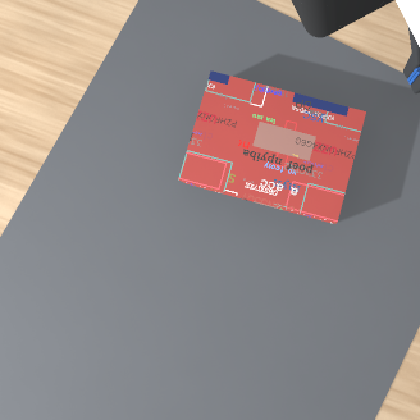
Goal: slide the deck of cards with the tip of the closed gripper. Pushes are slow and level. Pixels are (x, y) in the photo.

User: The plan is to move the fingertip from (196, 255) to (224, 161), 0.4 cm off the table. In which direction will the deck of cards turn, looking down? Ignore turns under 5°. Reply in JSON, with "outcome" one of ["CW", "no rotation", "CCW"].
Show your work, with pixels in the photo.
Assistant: In the photo, it goes mostly up.
The center of mass is at (273, 149).
The push's line passes left of the center of mass.
Pushing up, left of the center of mass, turns it clockwise.
Answer: {"outcome": "CW"}
